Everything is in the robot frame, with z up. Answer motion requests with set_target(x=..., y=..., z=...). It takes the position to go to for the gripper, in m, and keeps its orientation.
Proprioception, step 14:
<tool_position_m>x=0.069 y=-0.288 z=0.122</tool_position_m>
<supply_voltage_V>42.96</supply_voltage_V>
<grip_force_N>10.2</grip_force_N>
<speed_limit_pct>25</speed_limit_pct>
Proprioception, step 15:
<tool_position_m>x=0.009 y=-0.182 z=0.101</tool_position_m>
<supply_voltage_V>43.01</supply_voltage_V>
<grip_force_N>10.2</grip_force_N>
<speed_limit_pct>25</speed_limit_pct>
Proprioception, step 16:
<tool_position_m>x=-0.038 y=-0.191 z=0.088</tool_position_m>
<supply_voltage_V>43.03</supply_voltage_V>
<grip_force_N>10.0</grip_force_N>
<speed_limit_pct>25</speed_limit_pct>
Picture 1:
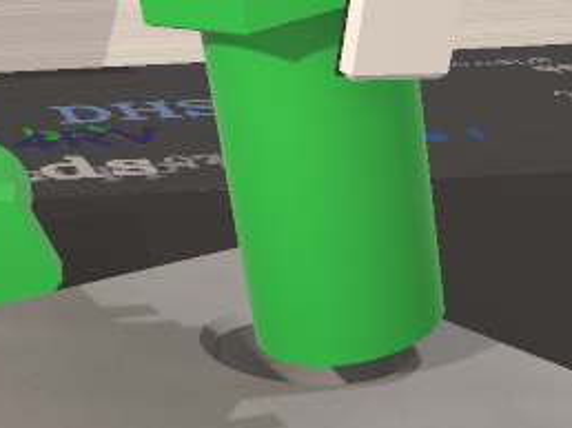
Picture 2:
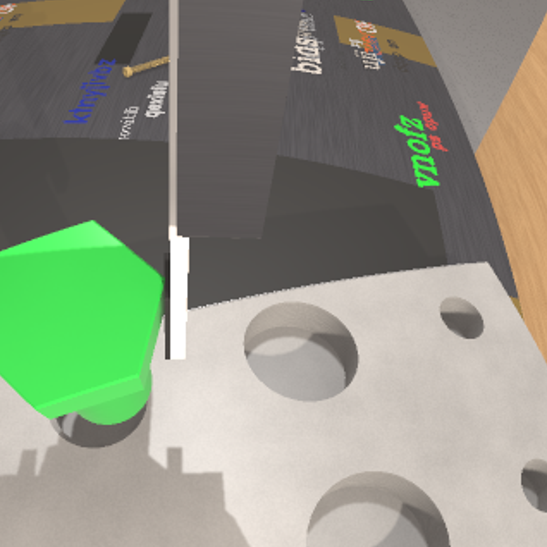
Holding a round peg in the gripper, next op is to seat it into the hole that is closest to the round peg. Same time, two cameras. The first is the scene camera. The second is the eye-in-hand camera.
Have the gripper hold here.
set_target(x=-0.038, y=-0.191, z=0.088)
